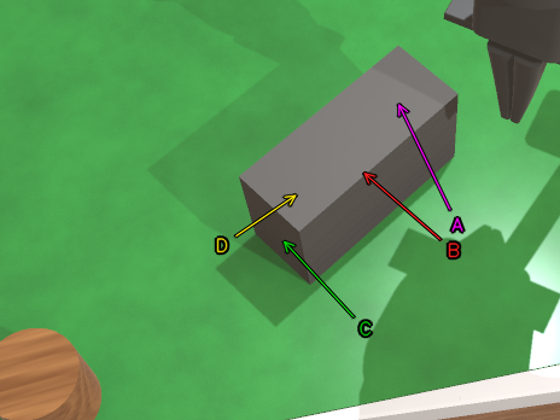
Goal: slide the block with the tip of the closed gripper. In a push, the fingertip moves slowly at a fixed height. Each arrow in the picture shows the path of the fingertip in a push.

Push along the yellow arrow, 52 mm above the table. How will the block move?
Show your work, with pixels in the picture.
The push goes from (235, 236) to (295, 195).
In the picture, it goes mostly right.
The center of mass is at (354, 165). Projected to the push's height, it's at (353, 155).
The push's line passes through the center of mass.
Pushing right, through the center of mass, slides it with almost no turn.
Answer: It slides along with almost no turn.
